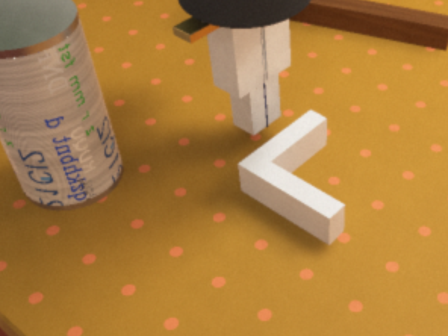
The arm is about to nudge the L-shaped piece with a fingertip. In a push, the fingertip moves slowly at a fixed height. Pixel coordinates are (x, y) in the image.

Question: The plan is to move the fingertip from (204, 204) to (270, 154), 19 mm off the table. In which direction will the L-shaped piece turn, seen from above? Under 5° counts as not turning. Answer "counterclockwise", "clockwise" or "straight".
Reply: clockwise
